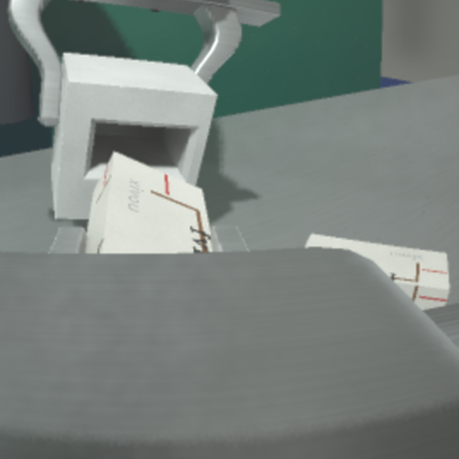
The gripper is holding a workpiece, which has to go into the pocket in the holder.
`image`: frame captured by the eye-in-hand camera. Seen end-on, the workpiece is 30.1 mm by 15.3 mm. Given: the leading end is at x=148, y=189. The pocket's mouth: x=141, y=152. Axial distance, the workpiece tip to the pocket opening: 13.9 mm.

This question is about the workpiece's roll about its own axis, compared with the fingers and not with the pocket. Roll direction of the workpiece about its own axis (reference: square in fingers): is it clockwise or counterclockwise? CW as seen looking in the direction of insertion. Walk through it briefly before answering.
Across its leading end, its midline runs from x=105, y=171 to x=188, y=205
Square in the fingers, that would run from x=102, y=189 to x=193, y=188
So it's rolled about 27° clockwise
So: clockwise
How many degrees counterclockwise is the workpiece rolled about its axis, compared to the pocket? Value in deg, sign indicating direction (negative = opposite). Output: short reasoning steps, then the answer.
Across its leading end, its midline runs from x=105, y=171 to x=188, y=205
Matched to the pocket, that would run from x=102, y=182 to x=192, y=195
So it's rolled about 17° clockwise
So: -17
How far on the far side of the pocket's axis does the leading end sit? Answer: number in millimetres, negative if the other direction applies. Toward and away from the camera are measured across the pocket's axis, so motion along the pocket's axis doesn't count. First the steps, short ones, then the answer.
Leading end at x=148, y=189, pocket at x=141, y=152
Gap along the axis ≈ 13.9 mm
Pushed straight in, it lands at x=138, y=167
Its miss has a component of 12.8 px farther from the camera
Scale that way ≈ 2.56 px/mm
Offset = 12.8 / 2.56 = 5.0 mm
So: 5.0
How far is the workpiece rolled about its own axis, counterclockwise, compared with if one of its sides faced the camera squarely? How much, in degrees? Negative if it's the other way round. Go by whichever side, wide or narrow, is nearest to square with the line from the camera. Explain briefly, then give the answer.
Across its leading end, its midline runs from x=105, y=171 to x=188, y=205
Square to the camera, that would run from x=102, y=189 to x=193, y=188
So it's rolled about 27° clockwise
So: -27
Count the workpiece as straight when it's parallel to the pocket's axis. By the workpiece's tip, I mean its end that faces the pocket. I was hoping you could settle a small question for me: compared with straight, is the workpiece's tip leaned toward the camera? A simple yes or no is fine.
No
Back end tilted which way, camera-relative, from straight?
Toward the camera.
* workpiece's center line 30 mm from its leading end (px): x=148, y=250
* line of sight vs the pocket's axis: 30 deg
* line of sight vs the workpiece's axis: 32 deg
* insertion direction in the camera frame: [-0.24, -0.42, 0.88]
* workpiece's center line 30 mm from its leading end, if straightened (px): x=173, y=248
